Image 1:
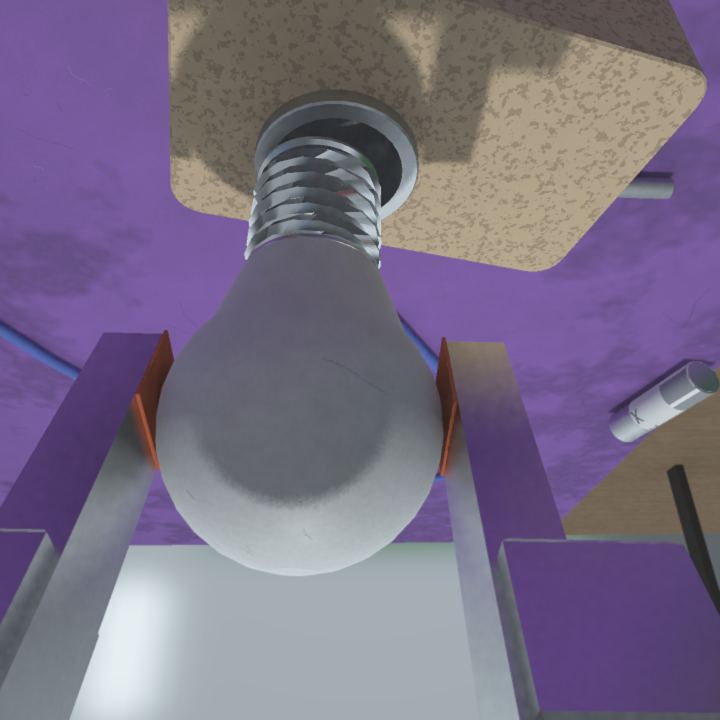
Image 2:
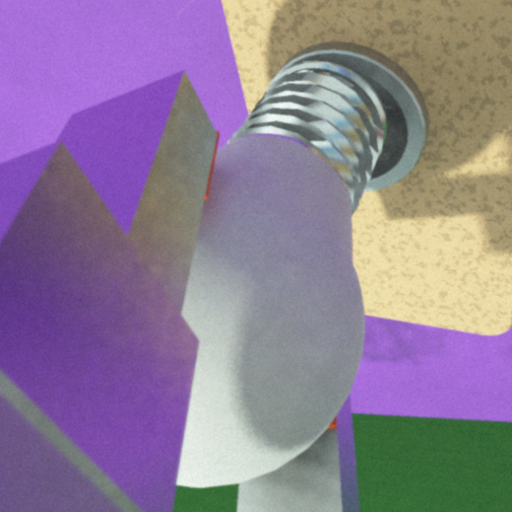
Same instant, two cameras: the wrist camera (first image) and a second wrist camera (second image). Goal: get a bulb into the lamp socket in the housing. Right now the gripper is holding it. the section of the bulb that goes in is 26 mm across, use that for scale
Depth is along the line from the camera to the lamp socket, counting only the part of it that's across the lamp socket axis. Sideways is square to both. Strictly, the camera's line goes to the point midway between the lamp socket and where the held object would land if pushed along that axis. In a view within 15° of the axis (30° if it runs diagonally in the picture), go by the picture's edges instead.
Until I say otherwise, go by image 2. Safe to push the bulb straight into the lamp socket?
Not yet. Move the bulb 3.8 mm to the right and 1.5 mm further from the camera. Then push it straight in.
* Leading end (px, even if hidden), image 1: [318, 184]
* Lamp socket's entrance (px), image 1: [337, 174]
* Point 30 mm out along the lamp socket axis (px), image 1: [334, 292]
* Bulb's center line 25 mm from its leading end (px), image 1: [312, 280]
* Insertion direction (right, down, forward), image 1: [0.00, -0.87, 0.50]
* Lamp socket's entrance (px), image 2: [342, 128]
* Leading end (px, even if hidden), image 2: [326, 117]
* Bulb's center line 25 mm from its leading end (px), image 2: [281, 195]
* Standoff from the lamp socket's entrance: 1.2 mm
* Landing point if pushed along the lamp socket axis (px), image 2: [328, 113]
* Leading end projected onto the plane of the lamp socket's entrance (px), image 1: [319, 180]
